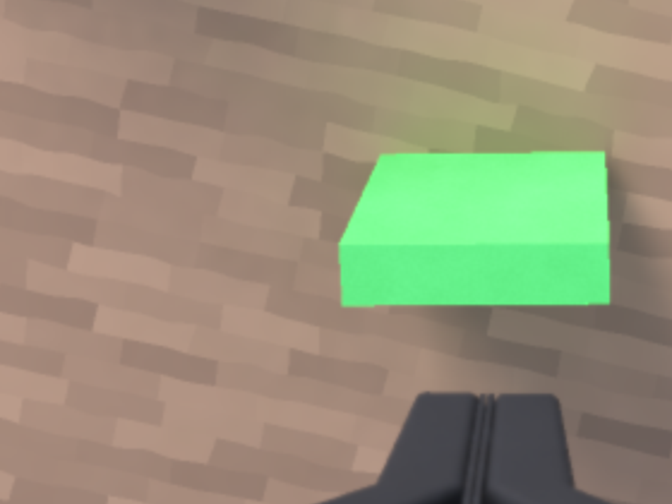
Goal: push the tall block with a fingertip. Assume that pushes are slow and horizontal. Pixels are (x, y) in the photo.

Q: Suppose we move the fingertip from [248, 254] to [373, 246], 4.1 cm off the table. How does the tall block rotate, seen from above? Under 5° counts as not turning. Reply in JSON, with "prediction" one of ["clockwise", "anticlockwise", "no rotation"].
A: {"prediction": "no rotation"}
